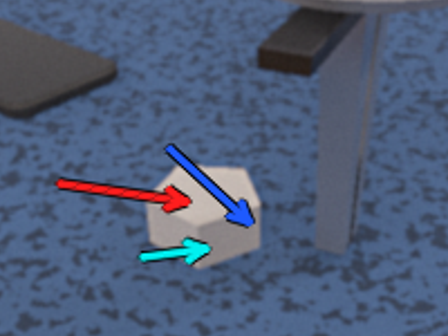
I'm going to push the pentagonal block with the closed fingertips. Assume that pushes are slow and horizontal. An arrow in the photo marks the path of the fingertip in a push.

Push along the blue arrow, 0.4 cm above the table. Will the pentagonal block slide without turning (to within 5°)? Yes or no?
No
